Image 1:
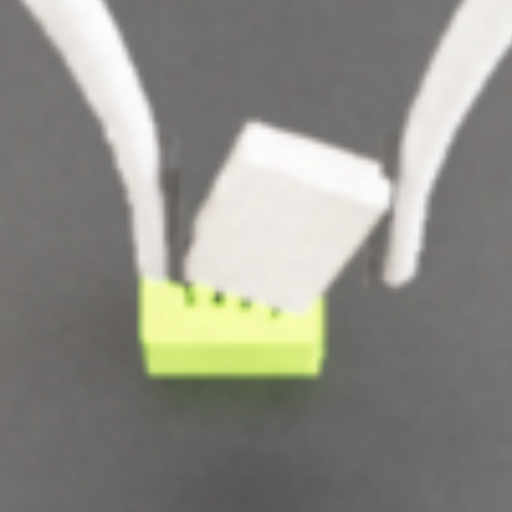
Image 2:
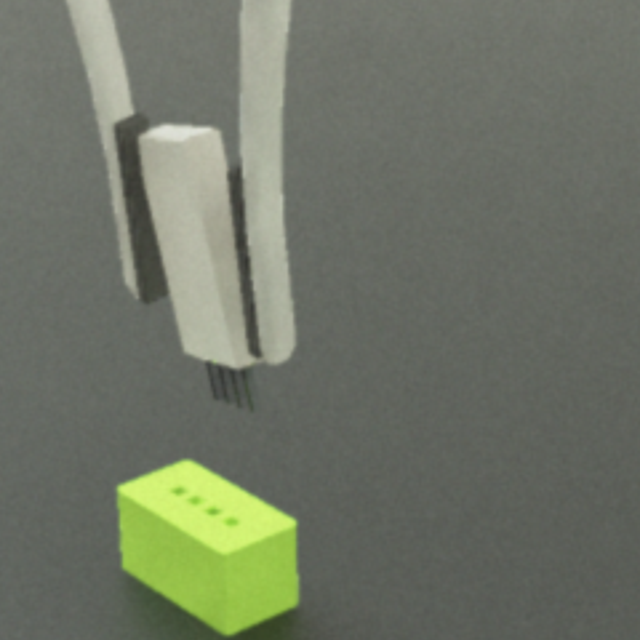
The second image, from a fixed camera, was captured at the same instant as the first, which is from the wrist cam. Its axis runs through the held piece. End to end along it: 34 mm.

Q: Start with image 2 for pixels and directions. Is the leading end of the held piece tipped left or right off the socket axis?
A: right
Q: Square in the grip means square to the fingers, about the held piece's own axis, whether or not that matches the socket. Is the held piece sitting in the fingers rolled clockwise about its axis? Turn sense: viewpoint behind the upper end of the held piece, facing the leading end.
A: yes
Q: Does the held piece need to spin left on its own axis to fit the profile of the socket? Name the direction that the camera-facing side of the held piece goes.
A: no
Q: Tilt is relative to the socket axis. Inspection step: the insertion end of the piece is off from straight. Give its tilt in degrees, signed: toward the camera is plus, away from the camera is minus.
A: 12°
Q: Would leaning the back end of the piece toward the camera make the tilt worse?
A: No
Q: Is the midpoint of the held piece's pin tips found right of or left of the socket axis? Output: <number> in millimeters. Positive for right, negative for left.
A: 4.4
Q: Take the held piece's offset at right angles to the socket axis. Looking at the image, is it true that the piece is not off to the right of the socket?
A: No
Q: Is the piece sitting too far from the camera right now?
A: Yes
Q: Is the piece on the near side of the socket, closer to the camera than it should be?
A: No
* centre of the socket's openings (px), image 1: (231, 299)
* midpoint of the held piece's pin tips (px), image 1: (229, 302)
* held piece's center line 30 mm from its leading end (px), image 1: (306, 181)
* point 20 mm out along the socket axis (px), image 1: (229, 229)
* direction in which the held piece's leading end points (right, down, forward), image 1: [-0.27, 0.34, 0.90]
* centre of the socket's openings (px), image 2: (205, 505)
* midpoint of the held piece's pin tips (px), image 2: (237, 405)
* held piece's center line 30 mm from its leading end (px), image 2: (182, 163)
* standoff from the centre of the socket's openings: 11.9 mm
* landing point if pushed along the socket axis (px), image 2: (240, 491)
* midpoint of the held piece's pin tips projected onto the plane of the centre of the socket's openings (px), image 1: (231, 340)
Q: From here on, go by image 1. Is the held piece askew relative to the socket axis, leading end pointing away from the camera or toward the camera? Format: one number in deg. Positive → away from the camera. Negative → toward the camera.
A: -1
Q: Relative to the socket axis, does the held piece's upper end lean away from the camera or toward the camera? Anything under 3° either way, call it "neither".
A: neither
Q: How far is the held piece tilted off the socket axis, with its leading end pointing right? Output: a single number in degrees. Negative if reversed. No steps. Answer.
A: -16
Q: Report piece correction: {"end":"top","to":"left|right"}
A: {"end":"top","to":"left"}
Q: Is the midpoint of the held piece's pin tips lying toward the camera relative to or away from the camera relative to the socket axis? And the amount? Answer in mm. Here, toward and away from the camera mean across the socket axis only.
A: toward, 5.5 mm
